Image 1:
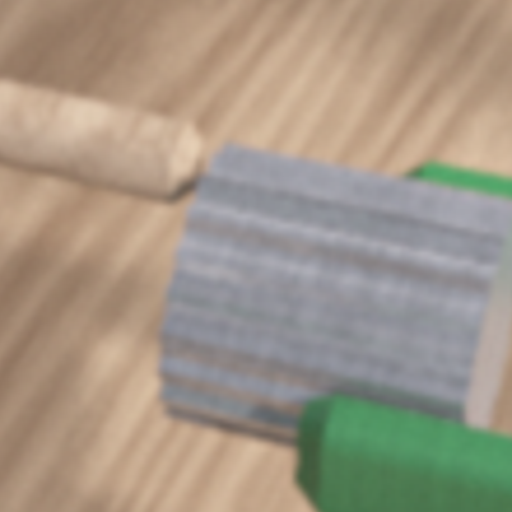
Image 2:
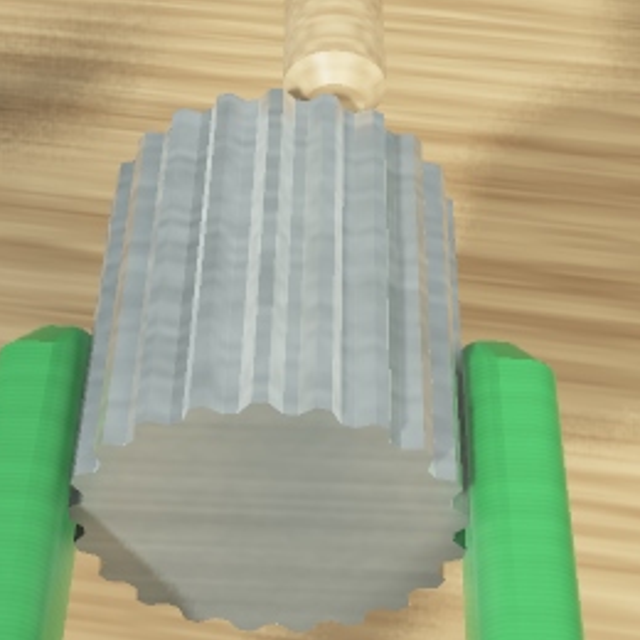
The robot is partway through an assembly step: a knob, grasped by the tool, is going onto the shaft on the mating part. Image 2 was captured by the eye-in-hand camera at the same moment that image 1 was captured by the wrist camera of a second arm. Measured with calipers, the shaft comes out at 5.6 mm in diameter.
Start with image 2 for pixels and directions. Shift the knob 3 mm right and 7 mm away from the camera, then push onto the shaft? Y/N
No. That move goes the wrong way. Tilt the knob's back end 2° away from the camera, pivoting on its leading end. Shift the knob 3 mm right and 7 mm towards the camera. Then push it straight on.
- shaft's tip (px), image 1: (198, 168)
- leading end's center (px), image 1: (201, 280)
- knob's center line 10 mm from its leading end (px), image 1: (348, 314)
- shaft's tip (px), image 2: (334, 103)
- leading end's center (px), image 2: (282, 211)
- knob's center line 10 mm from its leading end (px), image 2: (275, 359)
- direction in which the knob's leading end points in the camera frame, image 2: [0.04, -0.60, 0.80]
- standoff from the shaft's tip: 1 mm
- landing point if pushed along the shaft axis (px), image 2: (282, 192)
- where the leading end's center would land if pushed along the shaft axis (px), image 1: (182, 276)
